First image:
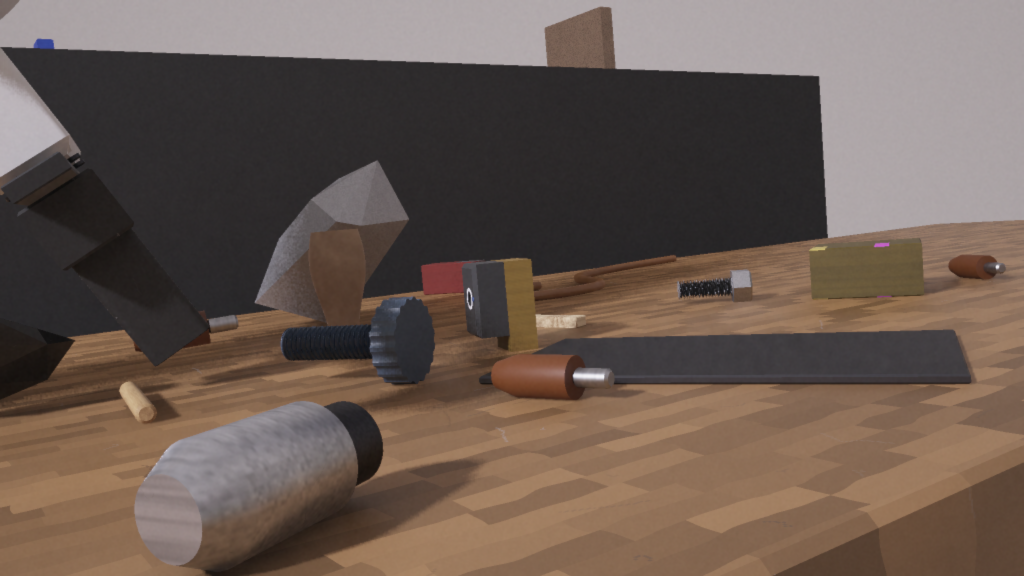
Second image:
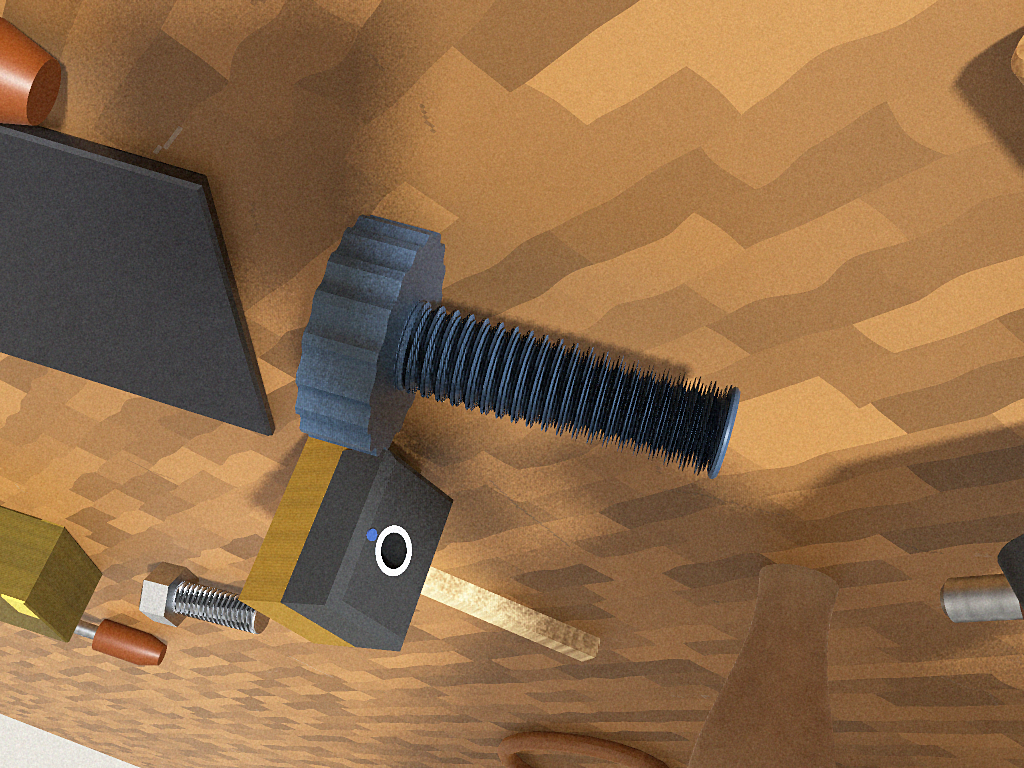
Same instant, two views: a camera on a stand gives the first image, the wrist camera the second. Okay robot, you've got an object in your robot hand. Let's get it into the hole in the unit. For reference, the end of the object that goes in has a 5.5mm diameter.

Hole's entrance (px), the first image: (469, 298)
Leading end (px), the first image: (237, 321)
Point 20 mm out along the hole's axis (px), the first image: (419, 304)
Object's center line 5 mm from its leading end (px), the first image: (223, 324)
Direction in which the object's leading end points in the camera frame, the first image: [0.91, -0.17, 0.38]
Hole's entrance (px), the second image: (393, 550)
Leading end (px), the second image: (946, 600)
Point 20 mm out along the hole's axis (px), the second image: (483, 552)
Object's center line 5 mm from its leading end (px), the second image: (987, 598)
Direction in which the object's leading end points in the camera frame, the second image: [-0.72, 0.19, 0.67]
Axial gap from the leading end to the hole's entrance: 88 mm
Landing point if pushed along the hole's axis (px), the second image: (435, 579)
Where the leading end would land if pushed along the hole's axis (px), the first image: (462, 297)
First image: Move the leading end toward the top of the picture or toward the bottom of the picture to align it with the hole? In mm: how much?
1 mm down
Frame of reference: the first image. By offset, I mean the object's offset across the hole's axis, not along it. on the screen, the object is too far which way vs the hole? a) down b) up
b
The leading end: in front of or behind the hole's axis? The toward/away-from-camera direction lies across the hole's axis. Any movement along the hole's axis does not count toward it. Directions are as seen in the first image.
Behind
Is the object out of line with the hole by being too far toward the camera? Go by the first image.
No
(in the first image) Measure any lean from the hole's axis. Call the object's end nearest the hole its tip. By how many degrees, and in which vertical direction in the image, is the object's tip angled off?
4° up
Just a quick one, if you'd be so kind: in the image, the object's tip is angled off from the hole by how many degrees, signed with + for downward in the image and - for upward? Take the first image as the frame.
-4°
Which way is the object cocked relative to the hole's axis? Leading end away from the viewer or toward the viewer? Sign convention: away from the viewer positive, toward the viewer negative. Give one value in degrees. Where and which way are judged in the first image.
+6
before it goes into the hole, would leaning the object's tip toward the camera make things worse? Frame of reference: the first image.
no
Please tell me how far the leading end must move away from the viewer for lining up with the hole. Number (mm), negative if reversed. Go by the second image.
-10
